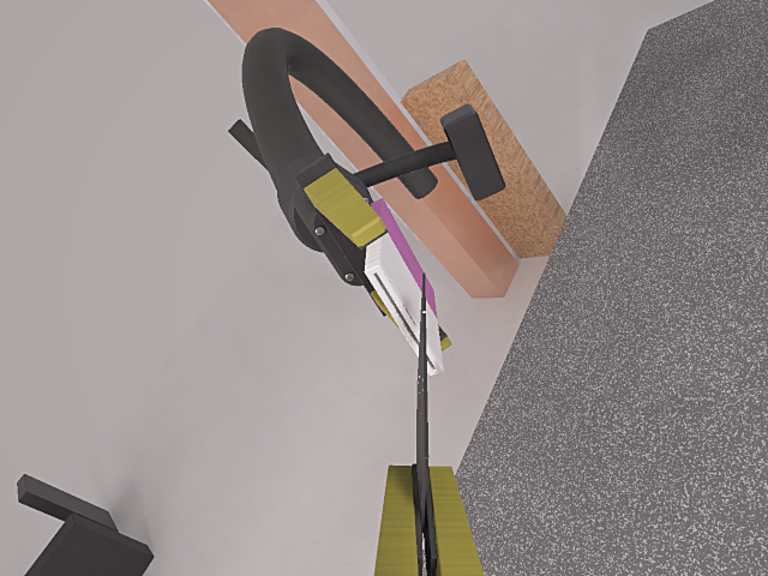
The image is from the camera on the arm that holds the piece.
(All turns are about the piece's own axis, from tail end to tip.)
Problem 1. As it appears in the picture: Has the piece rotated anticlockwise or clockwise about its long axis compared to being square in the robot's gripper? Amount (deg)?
0 degrees
